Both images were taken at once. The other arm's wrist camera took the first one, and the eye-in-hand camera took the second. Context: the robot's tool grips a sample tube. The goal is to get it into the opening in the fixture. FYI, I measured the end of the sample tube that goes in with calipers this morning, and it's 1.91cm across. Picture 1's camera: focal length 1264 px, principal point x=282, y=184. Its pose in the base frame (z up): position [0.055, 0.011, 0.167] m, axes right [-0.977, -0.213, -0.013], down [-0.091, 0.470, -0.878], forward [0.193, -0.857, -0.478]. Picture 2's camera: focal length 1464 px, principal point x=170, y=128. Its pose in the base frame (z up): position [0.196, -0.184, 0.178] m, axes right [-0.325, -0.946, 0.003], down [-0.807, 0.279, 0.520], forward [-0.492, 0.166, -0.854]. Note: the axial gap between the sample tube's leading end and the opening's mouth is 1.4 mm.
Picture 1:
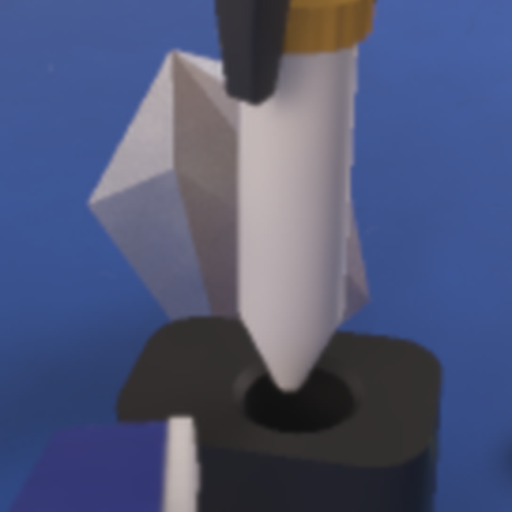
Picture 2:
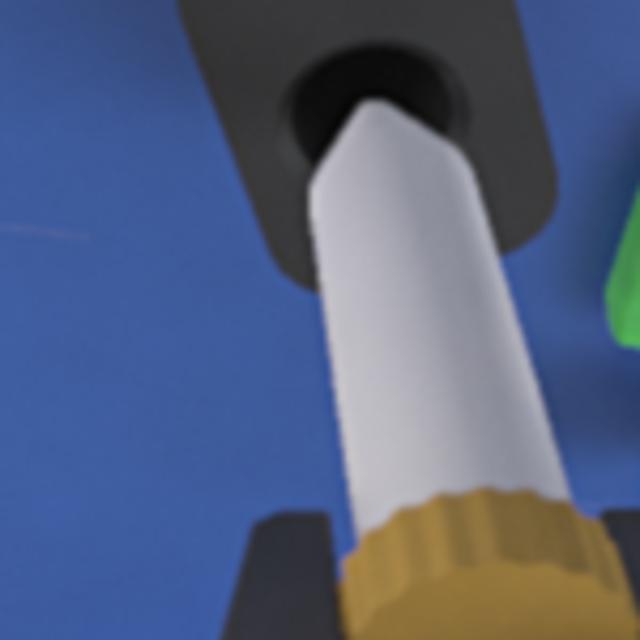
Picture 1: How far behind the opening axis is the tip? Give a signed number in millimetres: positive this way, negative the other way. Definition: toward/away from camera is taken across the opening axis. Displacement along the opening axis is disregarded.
+0.9

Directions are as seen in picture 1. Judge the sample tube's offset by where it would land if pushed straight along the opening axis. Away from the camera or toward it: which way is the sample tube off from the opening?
away

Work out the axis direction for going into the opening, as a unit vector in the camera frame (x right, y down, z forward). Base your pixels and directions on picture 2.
[0.00, -0.52, 0.85]

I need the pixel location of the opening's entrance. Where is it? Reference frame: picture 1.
x=298, y=391

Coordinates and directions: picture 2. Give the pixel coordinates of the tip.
x=374, y=117

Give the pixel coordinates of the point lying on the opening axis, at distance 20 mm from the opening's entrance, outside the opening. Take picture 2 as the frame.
x=393, y=212

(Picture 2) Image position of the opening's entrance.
x=373, y=124

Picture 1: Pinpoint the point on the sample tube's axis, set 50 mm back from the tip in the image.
x=295, y=151

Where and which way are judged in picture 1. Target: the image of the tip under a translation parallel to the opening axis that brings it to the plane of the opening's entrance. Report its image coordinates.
x=289, y=388

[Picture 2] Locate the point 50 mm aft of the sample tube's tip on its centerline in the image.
x=435, y=393

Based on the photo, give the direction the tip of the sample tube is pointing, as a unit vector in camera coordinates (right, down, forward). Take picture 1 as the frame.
[-0.02, 0.87, 0.49]

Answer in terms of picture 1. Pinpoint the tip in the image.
x=289, y=382

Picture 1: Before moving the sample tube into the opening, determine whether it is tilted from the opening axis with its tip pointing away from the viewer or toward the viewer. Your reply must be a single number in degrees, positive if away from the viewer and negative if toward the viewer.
+1

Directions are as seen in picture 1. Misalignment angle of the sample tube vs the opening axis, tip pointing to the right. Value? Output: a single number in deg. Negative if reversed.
-2

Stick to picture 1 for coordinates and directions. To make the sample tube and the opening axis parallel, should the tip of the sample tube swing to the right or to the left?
Right

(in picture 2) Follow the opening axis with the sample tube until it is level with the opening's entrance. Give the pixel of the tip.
x=373, y=111
